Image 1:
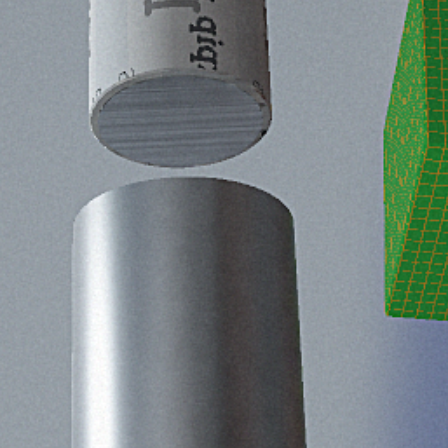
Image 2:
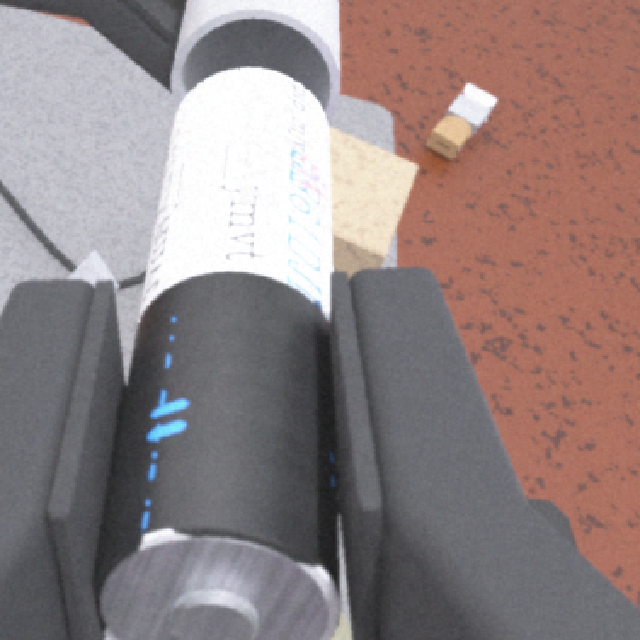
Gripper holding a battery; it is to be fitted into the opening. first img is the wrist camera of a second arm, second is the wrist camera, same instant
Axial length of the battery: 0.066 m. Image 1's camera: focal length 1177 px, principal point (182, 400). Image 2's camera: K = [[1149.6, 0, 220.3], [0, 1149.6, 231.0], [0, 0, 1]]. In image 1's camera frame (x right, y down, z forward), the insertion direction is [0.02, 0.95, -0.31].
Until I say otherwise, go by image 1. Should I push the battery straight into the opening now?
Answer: Yes. It's lined up and straight, so push it straight in.
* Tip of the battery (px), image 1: (180, 124)
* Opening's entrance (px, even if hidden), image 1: (183, 230)
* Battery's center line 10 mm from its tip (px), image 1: (178, 39)
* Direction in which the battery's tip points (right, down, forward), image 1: [0.02, 0.95, -0.32]
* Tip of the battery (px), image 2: (250, 135)
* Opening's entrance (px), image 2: (255, 86)
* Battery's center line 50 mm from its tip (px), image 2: (226, 456)
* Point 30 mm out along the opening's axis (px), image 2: (242, 228)
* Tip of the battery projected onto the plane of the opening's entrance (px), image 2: (255, 86)
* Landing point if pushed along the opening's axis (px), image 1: (183, 230)
